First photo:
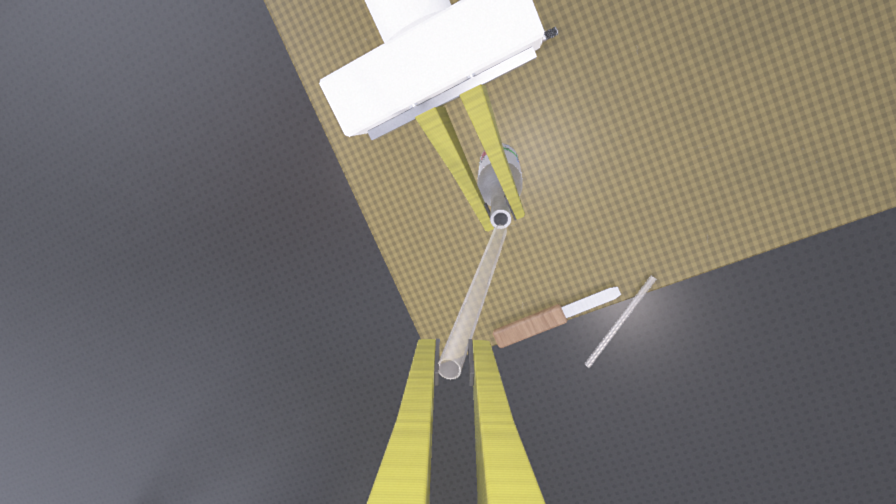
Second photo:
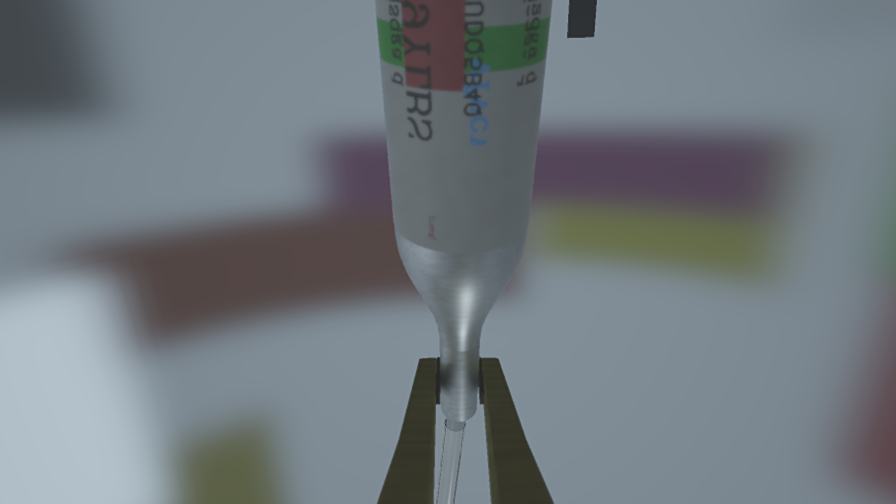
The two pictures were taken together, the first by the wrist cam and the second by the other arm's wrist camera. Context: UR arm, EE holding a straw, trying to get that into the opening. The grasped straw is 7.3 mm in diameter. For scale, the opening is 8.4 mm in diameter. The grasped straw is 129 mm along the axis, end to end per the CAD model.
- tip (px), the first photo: [500, 230]
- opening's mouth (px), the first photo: [500, 219]
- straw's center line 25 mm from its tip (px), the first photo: [494, 246]
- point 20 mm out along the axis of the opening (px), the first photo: [501, 233]
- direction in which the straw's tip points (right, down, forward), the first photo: [0.22, -0.36, 0.91]
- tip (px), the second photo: [455, 423]
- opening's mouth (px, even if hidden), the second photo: [459, 406]
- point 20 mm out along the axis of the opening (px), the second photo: [458, 442]
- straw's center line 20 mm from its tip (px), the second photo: [450, 462]
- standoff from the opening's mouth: 12 mm
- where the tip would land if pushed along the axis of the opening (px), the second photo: [455, 400]
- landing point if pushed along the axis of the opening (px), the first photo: [500, 223]

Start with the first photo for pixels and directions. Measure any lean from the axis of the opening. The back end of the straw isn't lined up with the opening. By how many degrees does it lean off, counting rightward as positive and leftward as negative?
-7.2°

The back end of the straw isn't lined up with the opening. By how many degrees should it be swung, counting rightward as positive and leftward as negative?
+7.2°

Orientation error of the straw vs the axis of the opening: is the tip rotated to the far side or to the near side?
far side

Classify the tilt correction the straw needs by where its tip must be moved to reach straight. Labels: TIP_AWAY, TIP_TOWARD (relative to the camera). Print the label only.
TIP_TOWARD
